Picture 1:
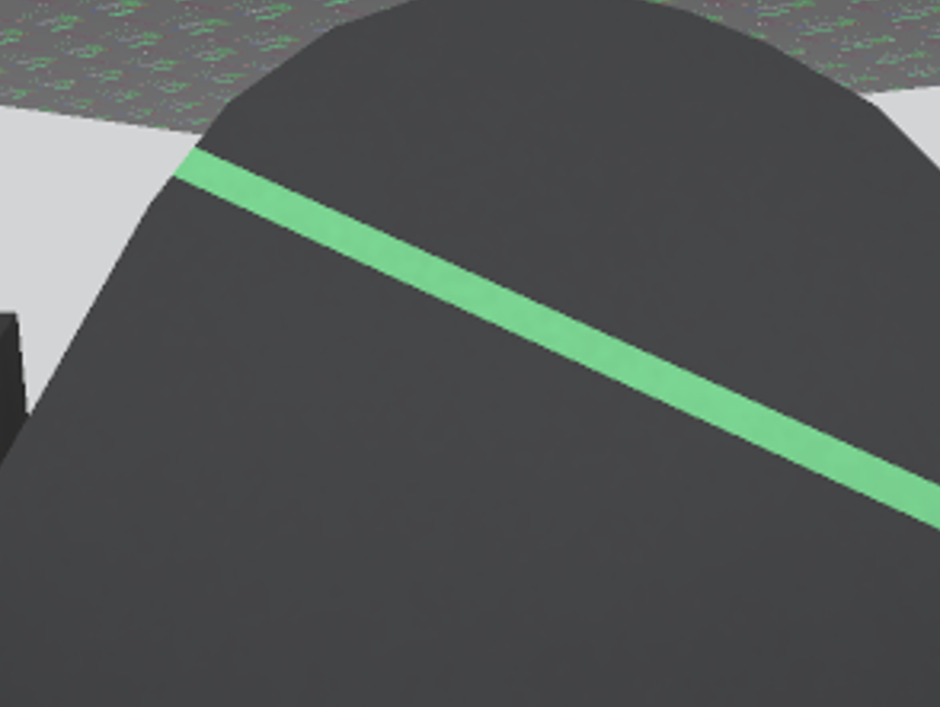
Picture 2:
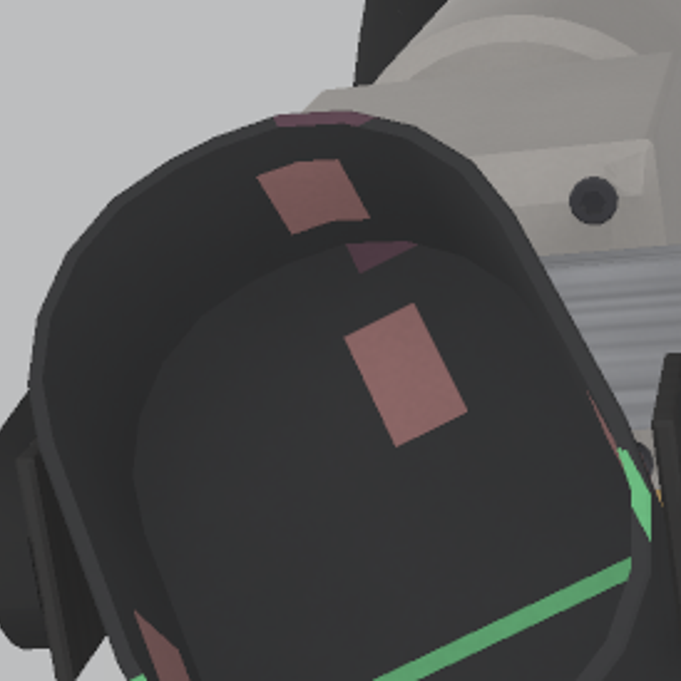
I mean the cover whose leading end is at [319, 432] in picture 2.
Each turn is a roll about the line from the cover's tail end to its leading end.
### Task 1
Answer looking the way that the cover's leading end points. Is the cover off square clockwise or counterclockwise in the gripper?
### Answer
Clockwise
